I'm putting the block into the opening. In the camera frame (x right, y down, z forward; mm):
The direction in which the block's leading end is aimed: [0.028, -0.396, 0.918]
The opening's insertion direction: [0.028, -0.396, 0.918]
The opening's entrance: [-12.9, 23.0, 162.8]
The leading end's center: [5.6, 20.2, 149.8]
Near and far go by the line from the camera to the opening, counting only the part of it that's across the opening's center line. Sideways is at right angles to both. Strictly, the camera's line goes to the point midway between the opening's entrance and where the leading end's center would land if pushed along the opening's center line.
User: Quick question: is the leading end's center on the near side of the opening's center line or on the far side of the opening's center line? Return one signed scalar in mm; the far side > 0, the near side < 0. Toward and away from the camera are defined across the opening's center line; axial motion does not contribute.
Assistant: -9.4

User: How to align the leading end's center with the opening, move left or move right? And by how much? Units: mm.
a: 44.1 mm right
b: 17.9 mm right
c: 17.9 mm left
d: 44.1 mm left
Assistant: c

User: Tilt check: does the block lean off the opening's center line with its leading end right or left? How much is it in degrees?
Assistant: 0°

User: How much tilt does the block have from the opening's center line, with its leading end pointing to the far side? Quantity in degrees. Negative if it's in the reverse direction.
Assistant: 0
